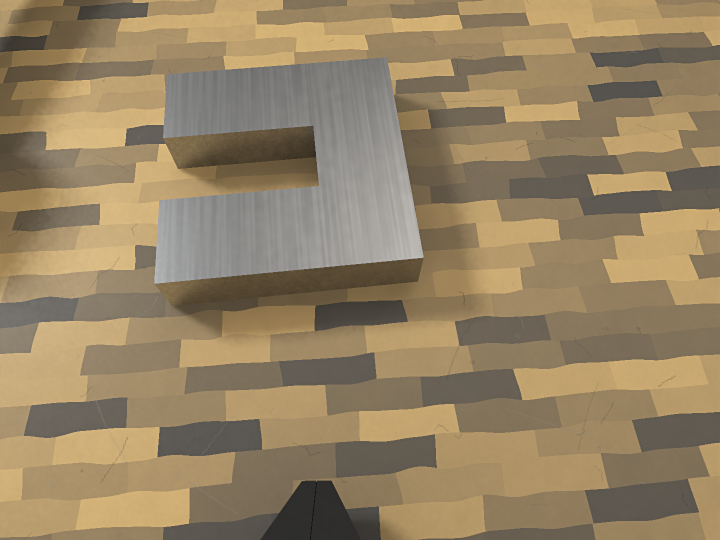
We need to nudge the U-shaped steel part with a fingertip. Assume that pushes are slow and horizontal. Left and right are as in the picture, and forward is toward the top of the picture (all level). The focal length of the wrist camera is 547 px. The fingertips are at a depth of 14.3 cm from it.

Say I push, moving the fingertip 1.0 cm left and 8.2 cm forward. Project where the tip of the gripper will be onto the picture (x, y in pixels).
(294, 227)

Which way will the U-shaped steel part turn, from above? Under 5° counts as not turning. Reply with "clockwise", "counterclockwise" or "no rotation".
no rotation
